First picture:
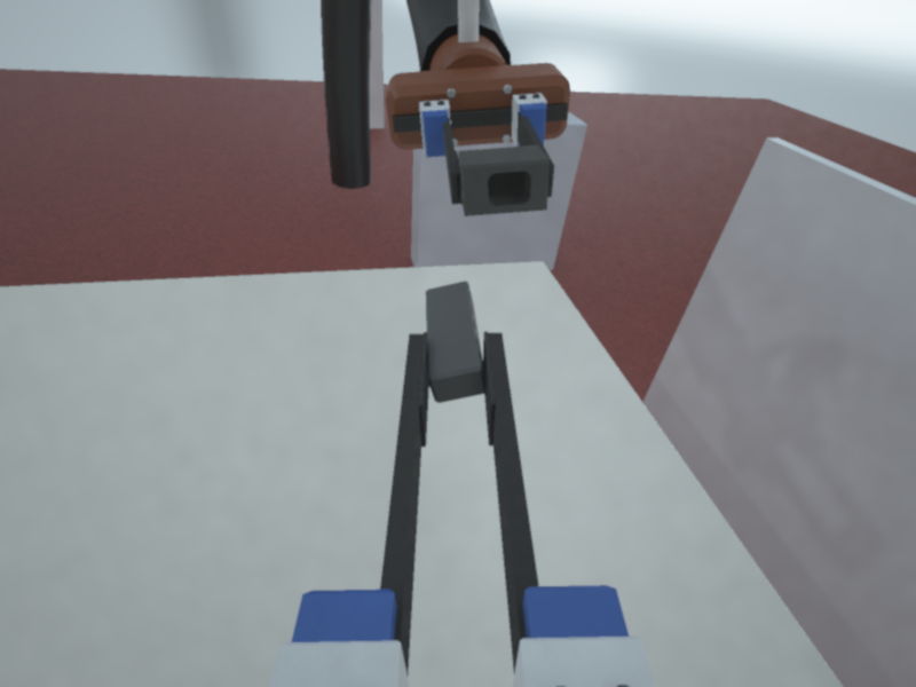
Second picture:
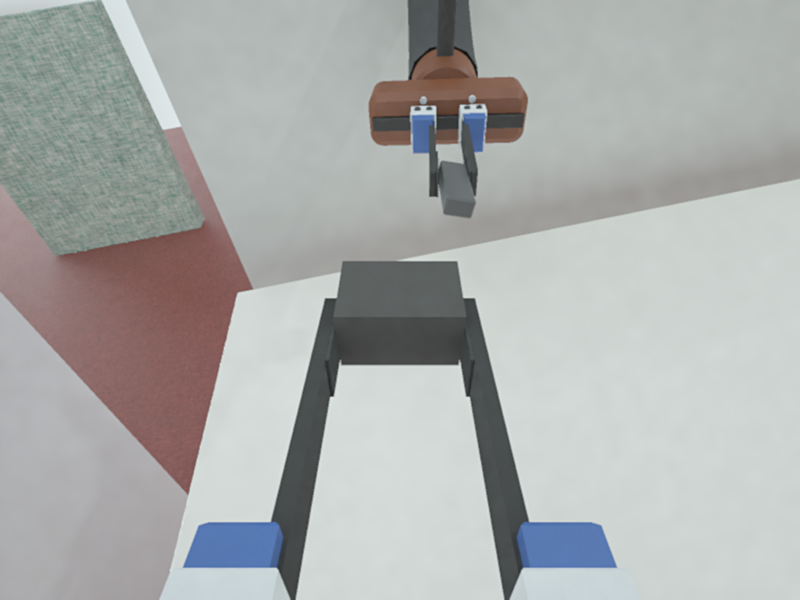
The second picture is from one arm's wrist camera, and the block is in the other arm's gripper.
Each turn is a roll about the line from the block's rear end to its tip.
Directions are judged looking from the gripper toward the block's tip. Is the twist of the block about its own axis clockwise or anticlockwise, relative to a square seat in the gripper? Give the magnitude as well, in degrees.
12° anticlockwise

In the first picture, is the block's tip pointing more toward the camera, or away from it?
Away

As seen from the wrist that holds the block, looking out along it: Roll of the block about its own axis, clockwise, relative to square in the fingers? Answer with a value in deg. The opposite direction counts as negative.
-12

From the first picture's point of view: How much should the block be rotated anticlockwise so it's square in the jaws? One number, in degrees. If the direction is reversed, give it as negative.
-12
